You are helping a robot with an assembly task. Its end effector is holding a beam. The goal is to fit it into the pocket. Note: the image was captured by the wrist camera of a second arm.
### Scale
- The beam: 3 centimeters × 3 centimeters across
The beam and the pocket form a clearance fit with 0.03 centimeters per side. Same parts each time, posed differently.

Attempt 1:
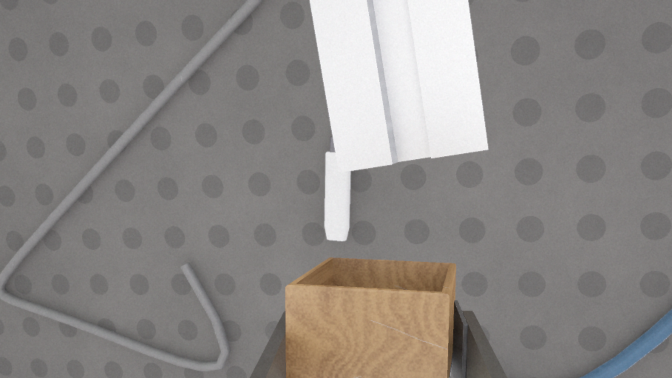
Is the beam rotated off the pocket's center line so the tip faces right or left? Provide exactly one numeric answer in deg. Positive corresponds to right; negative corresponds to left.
10

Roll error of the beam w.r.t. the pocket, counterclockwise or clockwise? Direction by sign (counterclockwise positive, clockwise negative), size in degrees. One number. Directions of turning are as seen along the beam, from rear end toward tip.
0
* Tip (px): x=419, y=157
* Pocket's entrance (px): x=379, y=272
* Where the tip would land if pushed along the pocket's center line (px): x=416, y=275

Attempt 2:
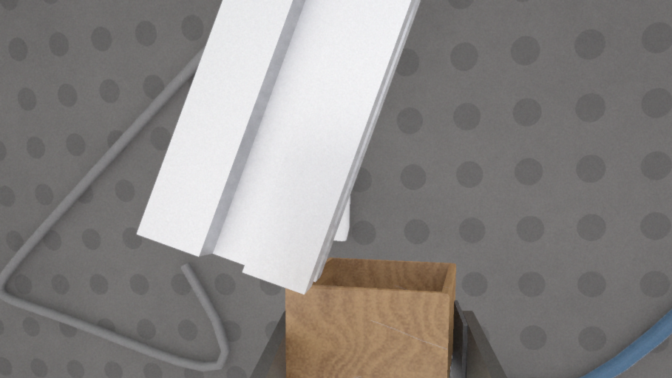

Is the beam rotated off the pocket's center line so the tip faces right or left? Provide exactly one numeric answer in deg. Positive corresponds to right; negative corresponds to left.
-20

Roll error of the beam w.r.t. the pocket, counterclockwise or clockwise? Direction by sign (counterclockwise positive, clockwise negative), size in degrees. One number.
10
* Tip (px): x=241, y=258
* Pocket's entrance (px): x=379, y=272
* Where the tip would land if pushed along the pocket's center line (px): x=241, y=291

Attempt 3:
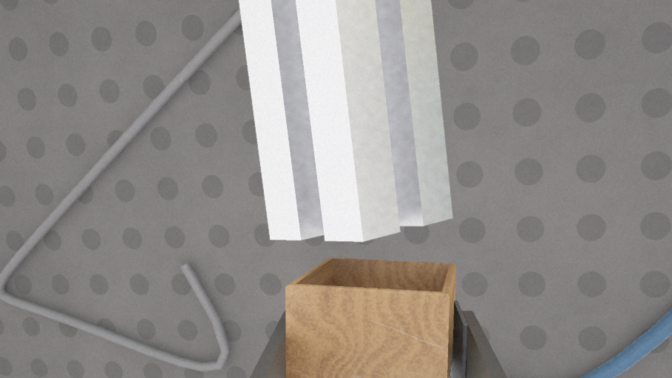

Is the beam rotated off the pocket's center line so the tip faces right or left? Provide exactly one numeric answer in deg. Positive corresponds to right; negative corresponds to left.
7

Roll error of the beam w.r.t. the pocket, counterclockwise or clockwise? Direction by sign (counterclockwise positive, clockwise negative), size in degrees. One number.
-33
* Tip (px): x=362, y=228
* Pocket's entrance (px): x=379, y=272
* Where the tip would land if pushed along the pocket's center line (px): x=361, y=272

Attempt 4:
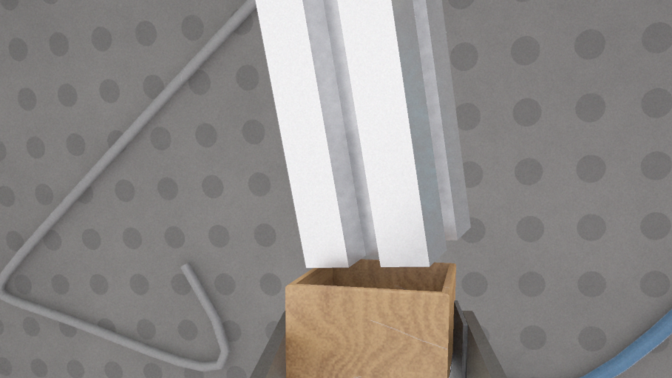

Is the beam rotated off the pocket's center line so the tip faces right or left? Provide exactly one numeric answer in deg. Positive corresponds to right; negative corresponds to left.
10

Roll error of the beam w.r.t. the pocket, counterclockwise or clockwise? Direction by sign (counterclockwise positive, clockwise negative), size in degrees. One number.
-16
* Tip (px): x=392, y=246
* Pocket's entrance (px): x=379, y=272
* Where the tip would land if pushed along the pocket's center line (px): x=392, y=269

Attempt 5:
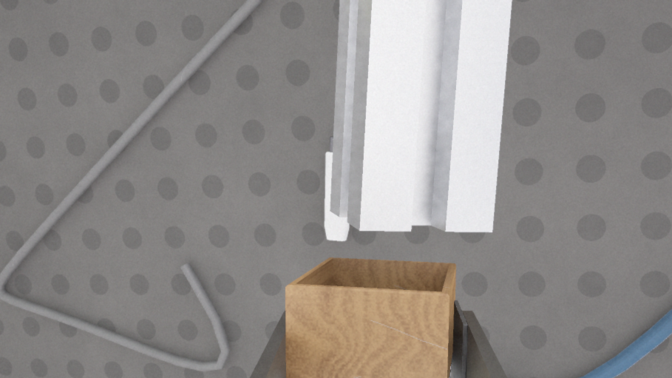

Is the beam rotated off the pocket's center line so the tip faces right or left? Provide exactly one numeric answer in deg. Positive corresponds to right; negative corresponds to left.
-3

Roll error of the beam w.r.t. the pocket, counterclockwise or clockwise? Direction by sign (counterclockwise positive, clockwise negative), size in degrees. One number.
27
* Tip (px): x=404, y=220
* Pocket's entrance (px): x=379, y=272
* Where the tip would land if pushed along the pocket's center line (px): x=404, y=270

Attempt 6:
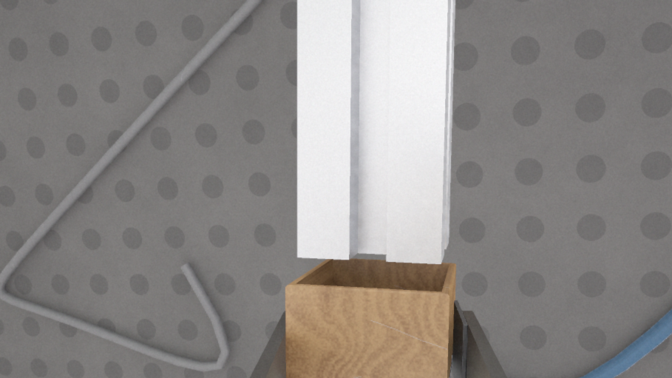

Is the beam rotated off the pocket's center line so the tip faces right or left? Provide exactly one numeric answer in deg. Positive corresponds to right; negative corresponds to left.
0

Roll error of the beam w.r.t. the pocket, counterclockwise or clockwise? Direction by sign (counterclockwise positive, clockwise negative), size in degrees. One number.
0
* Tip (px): x=380, y=249
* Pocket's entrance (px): x=379, y=272
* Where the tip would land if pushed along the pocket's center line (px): x=379, y=272

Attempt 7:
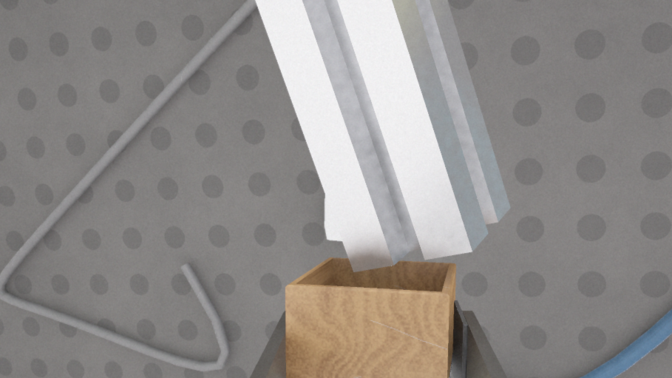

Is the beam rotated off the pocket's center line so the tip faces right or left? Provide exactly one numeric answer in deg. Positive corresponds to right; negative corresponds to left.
19

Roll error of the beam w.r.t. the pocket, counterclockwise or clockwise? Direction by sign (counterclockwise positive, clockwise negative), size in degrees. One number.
-19
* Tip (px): x=434, y=238
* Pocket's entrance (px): x=379, y=272
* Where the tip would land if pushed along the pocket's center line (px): x=434, y=269

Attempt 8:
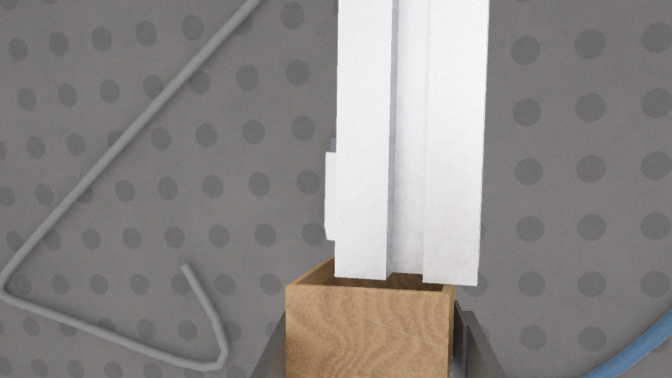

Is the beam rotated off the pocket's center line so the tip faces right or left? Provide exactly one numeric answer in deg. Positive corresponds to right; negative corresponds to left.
0

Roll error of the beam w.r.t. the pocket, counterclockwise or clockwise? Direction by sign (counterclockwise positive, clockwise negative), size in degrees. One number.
-1
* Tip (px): x=413, y=267
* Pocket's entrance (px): x=379, y=272
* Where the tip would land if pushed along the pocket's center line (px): x=413, y=271
